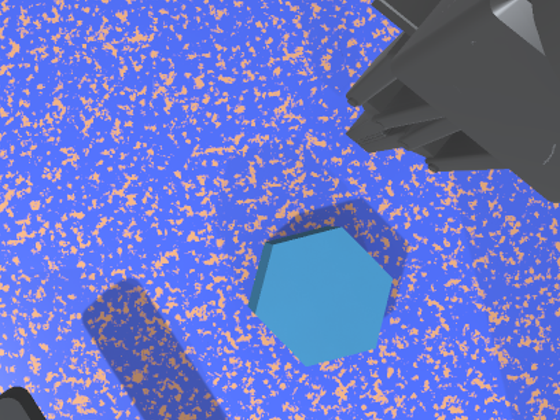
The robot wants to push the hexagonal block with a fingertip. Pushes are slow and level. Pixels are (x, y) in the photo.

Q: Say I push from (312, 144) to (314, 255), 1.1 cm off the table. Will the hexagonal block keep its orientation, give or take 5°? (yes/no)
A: yes
